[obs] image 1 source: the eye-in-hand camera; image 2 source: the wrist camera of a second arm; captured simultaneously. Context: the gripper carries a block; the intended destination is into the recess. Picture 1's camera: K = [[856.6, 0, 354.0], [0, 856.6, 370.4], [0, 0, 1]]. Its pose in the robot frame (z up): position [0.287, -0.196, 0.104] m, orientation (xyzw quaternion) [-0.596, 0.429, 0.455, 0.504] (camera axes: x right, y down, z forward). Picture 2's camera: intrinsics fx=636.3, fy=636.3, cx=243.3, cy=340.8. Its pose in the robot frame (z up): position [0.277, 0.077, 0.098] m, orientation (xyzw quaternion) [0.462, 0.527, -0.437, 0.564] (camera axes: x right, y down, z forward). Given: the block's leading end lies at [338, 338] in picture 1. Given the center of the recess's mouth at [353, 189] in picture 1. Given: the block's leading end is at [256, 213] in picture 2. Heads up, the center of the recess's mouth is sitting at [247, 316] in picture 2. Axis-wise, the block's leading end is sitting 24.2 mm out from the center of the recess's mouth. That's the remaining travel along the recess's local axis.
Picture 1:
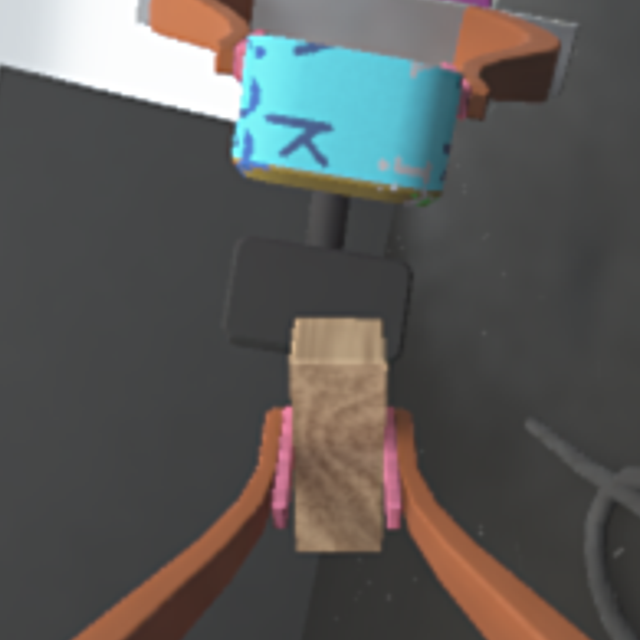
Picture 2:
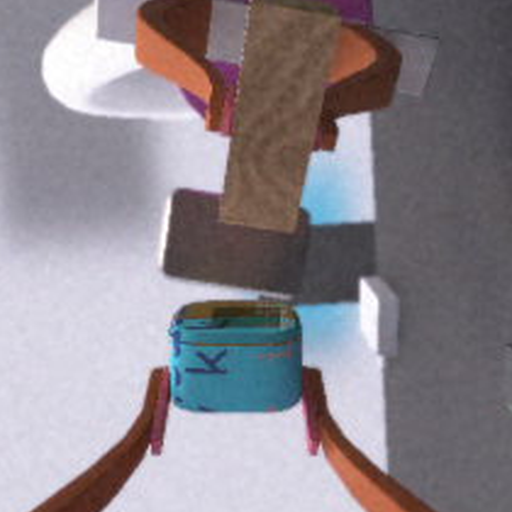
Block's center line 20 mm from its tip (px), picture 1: [339, 439]
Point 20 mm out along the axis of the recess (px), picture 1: [332, 319]
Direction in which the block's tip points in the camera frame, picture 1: [0.01, -0.86, -0.50]
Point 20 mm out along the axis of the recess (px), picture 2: [247, 228]
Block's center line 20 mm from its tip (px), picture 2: [273, 115]
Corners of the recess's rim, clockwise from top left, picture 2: [213, 306], [280, 306], [284, 327], [210, 327]
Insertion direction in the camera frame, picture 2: [0.00, 0.94, 0.33]
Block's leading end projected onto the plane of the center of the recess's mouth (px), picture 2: [255, 324]
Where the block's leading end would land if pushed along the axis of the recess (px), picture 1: [363, 189]
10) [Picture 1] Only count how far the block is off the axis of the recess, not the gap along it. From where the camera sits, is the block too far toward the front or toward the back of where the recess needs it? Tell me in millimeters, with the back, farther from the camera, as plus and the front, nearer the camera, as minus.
+5.9 mm
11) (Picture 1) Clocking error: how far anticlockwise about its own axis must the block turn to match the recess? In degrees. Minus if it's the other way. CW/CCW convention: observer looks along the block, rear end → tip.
0
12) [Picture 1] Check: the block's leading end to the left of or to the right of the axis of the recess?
Right
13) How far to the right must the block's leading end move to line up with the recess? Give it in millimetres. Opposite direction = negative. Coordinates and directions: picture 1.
-1.6
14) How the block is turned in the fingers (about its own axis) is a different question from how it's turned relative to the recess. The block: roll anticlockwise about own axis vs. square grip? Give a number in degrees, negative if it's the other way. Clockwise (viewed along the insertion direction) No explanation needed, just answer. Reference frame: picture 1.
0
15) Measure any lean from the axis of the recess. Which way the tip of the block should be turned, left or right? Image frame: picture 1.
It should be turned to the right.
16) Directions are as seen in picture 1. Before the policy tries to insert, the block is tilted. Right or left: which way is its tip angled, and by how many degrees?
Left, 9 degrees
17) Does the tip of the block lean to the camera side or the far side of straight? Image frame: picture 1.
It leans to the camera side, by 15°.
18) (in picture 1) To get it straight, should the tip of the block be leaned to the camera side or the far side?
Lean it 15° to the far side.
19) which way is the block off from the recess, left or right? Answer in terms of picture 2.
right
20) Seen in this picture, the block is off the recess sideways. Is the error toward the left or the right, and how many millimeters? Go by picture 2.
Toward the right, 1.9 mm
